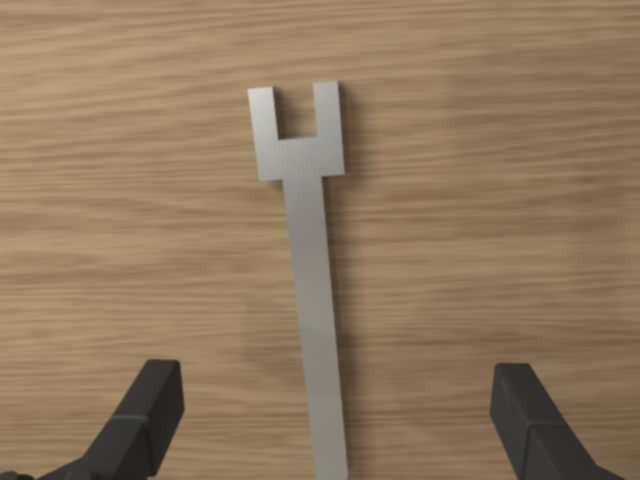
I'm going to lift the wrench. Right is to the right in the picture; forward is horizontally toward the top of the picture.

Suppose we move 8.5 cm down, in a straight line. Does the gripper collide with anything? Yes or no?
Yes
